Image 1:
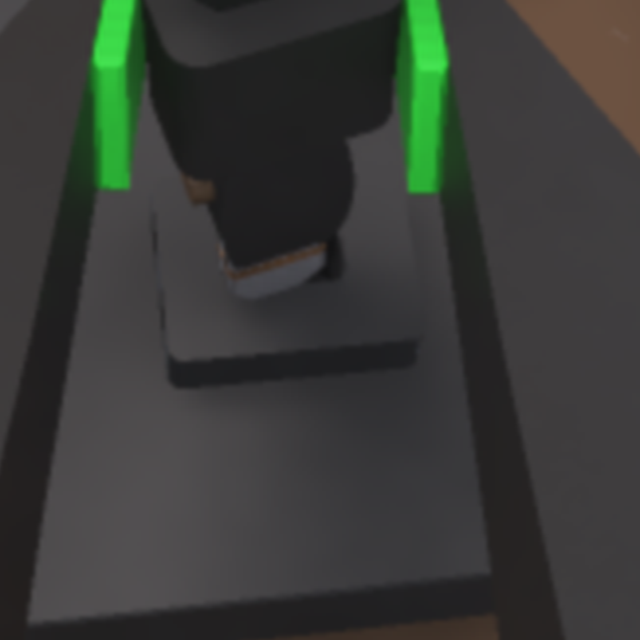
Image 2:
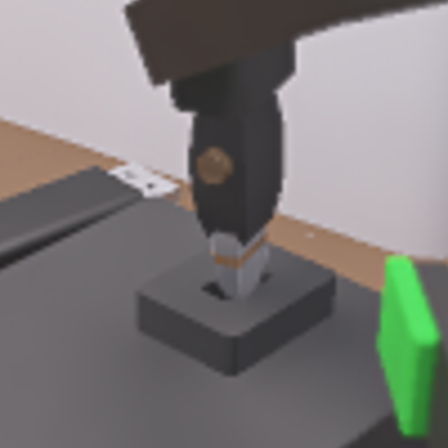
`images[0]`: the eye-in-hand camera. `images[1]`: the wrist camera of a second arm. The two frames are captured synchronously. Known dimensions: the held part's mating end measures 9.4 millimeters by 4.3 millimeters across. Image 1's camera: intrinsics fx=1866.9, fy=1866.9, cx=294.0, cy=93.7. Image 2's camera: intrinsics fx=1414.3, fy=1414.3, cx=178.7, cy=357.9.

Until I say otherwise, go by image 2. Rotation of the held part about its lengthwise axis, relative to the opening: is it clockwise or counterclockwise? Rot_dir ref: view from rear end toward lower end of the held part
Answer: Counterclockwise

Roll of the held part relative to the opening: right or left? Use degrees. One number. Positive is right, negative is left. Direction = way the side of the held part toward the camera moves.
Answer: 13

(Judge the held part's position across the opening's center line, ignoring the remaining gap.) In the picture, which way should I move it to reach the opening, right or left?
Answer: left

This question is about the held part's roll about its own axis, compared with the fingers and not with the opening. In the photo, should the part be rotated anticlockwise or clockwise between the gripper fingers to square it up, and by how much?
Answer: It should be rotated 21° clockwise between the fingers.

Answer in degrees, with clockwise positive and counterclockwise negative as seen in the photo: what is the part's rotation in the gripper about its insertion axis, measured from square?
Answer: -21°

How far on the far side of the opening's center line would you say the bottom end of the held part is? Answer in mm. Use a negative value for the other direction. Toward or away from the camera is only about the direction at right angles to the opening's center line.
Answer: -3.1
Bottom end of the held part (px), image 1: [271, 280]
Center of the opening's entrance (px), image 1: [287, 256]
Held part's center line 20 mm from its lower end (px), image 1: [271, 175]
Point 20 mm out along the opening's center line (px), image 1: [302, 154]
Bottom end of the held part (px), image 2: [242, 290]
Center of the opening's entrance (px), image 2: [237, 281]
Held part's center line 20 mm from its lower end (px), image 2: [238, 168]
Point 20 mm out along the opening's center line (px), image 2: [241, 158]
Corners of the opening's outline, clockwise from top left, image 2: [199, 288], [246, 261], [275, 274], [228, 301]
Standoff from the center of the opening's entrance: 0.3 mm
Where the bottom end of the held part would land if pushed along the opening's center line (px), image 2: [242, 292]
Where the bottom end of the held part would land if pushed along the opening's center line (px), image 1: [271, 282]

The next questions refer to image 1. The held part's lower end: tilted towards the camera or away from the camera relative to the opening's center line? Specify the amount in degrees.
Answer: 1 deg towards
